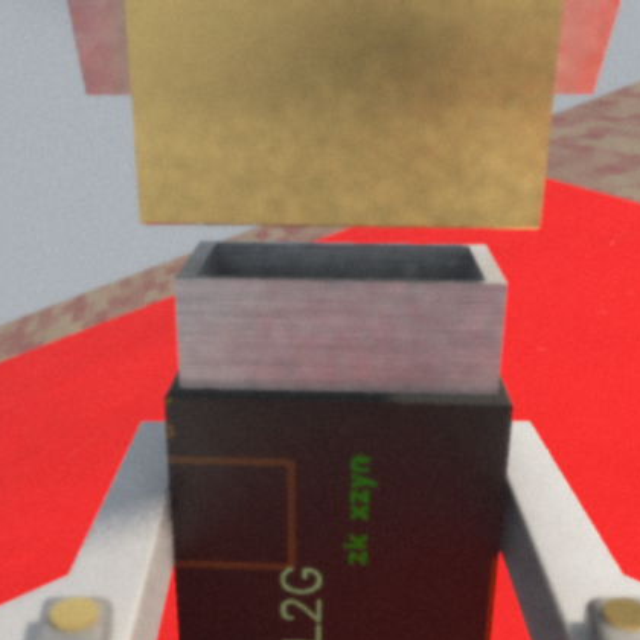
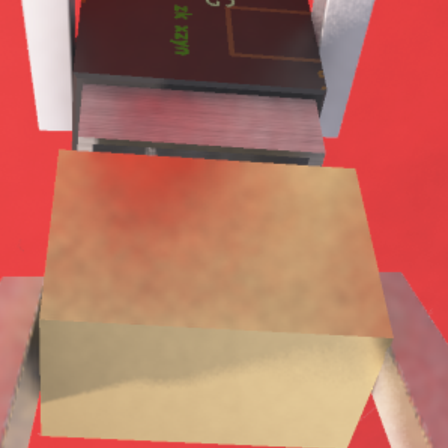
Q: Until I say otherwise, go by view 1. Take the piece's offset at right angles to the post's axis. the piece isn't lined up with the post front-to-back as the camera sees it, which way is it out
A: forward, toward the camera
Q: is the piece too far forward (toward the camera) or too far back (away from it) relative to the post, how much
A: too far forward, 0.6 mm
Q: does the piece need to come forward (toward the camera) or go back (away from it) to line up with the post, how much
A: back, 0.6 mm
